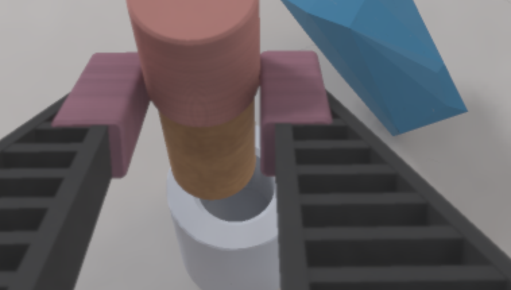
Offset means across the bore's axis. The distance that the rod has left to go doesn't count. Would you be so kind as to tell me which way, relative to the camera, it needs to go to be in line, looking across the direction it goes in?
Away from the camera
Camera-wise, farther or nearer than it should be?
Nearer
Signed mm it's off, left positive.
4.5 mm
